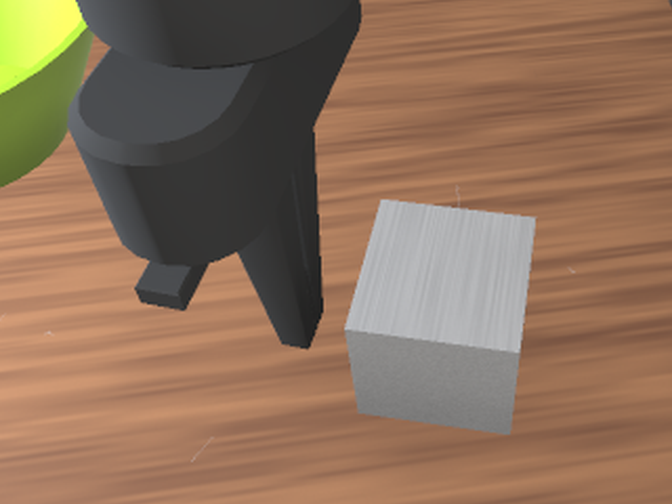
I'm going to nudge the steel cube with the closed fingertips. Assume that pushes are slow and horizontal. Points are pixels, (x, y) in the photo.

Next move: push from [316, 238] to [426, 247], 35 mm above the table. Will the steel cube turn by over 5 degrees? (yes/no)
yes

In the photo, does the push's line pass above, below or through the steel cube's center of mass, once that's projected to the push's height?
Above it

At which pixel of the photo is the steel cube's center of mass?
[445, 317]
